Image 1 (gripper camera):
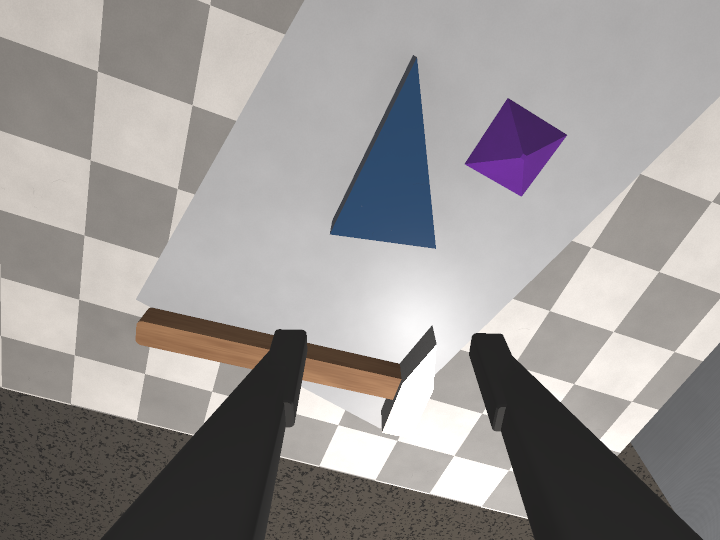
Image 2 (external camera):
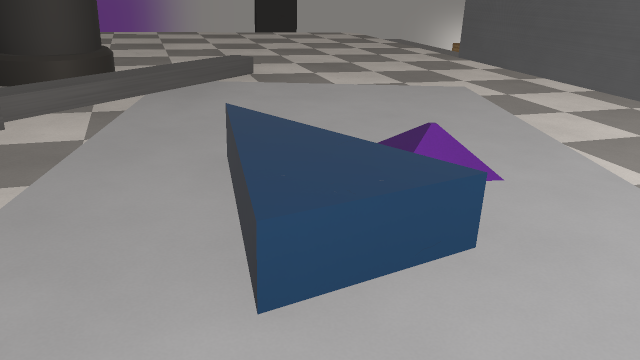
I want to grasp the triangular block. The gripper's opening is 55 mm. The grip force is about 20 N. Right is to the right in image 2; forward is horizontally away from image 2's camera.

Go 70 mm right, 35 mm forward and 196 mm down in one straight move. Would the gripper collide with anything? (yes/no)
yes
